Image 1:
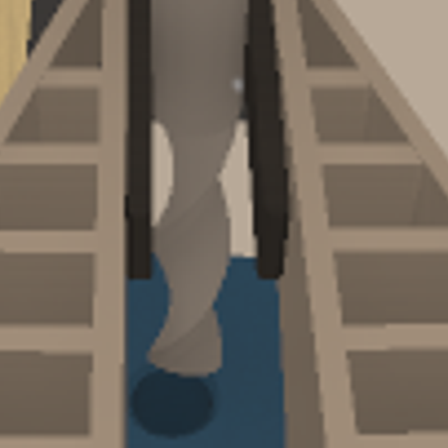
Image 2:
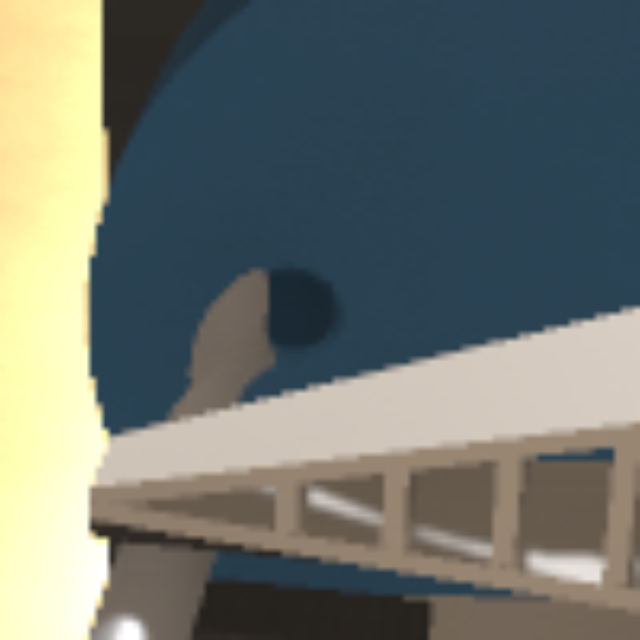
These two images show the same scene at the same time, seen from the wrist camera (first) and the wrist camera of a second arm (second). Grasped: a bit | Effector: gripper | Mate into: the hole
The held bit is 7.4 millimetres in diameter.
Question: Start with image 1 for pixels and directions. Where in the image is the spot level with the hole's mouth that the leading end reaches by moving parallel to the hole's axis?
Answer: [184, 367]
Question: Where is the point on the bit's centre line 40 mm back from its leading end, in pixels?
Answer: [196, 76]
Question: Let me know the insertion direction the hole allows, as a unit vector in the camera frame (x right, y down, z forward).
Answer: [0.00, 0.71, 0.71]
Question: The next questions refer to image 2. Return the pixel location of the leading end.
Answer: [250, 304]
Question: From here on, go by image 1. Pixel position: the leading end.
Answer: [184, 360]
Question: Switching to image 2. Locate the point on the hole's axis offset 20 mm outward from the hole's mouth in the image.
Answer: [257, 419]
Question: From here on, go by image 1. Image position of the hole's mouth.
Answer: [171, 397]
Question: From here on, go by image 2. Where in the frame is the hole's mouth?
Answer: [290, 313]
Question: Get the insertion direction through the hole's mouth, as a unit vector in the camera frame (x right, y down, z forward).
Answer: [0.21, -0.51, 0.83]
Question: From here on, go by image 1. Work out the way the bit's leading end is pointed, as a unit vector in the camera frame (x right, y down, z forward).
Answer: [0.00, 0.71, 0.71]
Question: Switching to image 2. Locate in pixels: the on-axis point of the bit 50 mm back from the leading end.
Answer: [151, 598]
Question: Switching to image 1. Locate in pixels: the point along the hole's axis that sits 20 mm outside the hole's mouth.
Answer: [176, 275]
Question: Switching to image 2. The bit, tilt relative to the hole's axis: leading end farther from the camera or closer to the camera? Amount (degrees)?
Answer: 0°
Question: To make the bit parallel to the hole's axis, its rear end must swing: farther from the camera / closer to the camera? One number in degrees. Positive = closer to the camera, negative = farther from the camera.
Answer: 0
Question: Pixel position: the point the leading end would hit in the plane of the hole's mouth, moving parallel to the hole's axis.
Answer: [252, 298]
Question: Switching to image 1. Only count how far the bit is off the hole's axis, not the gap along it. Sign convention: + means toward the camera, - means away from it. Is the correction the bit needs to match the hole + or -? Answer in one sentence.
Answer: The correction is +.
